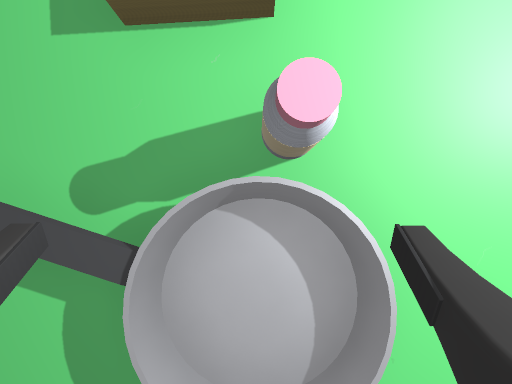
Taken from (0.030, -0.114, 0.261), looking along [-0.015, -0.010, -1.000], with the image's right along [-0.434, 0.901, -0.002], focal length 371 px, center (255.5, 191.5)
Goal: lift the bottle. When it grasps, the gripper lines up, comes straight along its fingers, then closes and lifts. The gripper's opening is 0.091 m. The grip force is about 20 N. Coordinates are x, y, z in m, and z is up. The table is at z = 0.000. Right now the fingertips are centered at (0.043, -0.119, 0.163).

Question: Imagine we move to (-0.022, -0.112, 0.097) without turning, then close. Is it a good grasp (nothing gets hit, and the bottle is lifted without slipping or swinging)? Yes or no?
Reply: Yes
